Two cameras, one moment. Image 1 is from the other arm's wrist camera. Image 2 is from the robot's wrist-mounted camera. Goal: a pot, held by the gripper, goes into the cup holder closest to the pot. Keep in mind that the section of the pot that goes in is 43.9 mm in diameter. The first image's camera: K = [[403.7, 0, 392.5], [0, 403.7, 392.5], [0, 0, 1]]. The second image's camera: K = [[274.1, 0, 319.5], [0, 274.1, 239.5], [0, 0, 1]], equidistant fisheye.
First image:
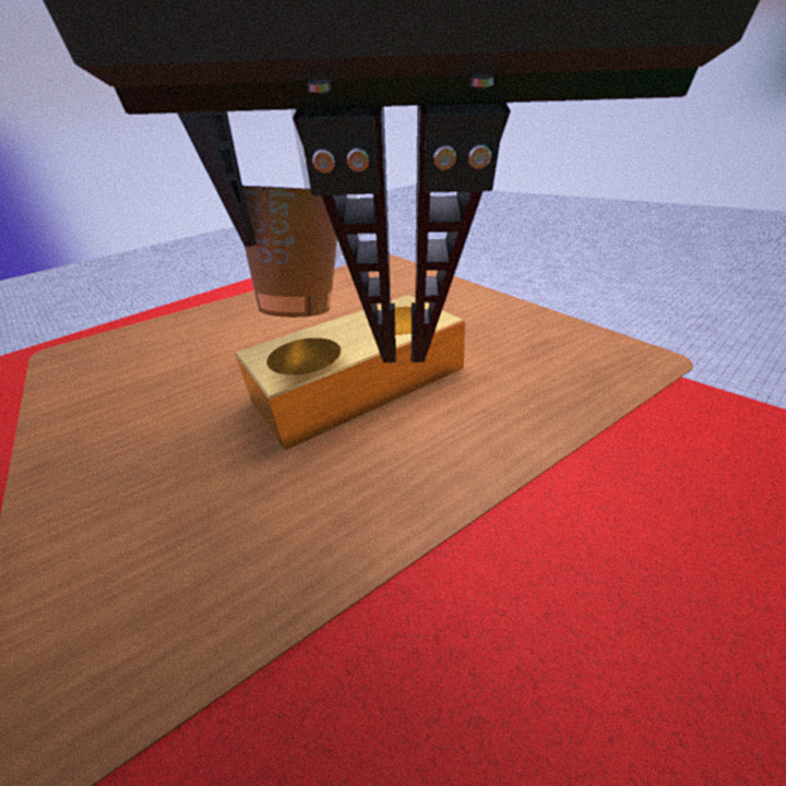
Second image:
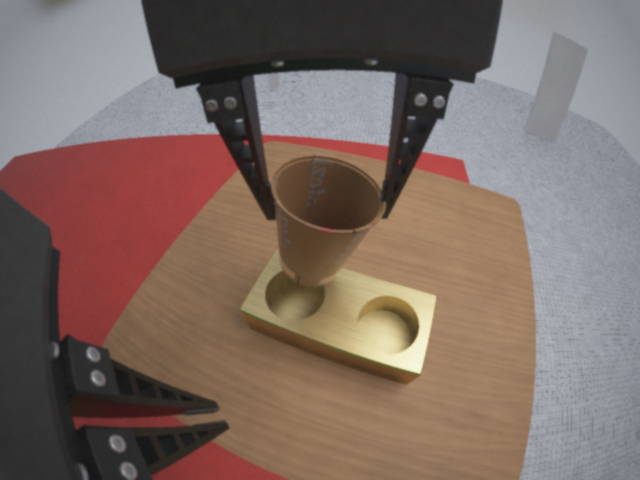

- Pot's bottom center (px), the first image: (295, 308)
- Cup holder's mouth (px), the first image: (304, 354)
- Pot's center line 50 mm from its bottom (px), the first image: (290, 222)
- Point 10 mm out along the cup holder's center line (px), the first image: (300, 340)
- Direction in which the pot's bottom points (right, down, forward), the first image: [-0.04, 0.91, 0.42]
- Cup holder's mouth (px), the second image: (294, 292)
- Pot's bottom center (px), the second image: (310, 259)
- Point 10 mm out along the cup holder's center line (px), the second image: (293, 286)
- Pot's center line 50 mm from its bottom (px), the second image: (323, 210)
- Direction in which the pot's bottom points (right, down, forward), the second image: [-0.19, 0.63, 0.75]
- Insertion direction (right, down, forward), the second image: [0.03, 0.64, 0.77]
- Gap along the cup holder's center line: 23.3 mm
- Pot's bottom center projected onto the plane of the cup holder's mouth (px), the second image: (311, 277)
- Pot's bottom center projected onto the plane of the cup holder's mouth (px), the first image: (302, 341)

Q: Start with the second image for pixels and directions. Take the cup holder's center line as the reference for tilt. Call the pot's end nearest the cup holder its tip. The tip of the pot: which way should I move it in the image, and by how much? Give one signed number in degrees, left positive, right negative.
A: -12°

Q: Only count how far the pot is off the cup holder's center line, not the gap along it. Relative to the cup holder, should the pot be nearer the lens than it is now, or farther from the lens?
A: Nearer

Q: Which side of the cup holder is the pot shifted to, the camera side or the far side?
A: The far side, 11.5 mm.

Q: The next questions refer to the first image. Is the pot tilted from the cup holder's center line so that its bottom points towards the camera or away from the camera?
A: Towards

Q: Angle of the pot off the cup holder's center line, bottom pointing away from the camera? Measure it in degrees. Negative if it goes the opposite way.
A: -8
